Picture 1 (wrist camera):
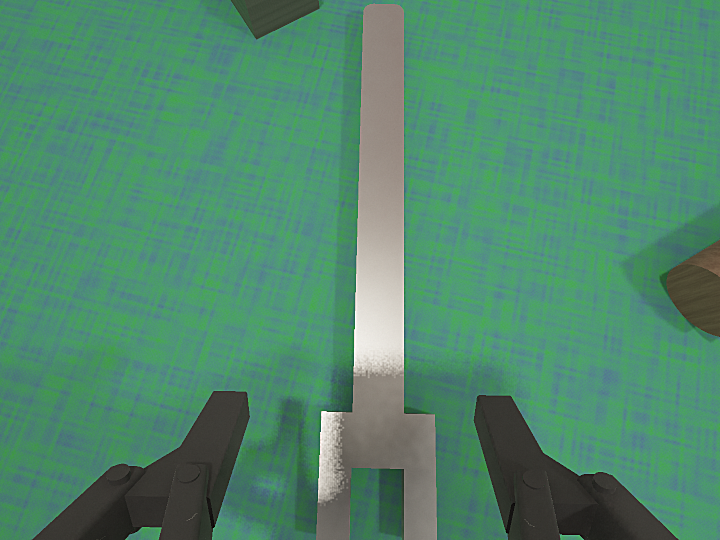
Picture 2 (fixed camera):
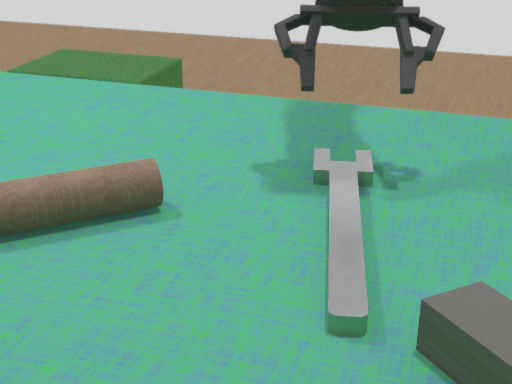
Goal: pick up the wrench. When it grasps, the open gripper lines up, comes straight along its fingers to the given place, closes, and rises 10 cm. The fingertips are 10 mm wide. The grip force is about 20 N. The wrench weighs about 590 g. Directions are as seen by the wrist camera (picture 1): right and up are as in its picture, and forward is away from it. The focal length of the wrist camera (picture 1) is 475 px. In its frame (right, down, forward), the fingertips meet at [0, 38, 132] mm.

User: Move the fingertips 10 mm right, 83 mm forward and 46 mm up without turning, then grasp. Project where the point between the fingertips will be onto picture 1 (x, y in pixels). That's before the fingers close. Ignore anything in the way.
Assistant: [382, 252]

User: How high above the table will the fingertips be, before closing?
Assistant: 10 mm

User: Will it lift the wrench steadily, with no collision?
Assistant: Yes

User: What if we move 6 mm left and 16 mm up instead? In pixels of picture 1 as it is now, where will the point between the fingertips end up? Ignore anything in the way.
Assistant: [339, 350]

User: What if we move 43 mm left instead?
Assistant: [207, 407]

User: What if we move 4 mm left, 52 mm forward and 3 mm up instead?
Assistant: [351, 359]

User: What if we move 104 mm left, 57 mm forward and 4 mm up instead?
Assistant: [101, 356]

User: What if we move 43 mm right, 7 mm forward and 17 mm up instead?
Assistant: [509, 342]

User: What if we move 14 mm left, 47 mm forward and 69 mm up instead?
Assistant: [324, 188]
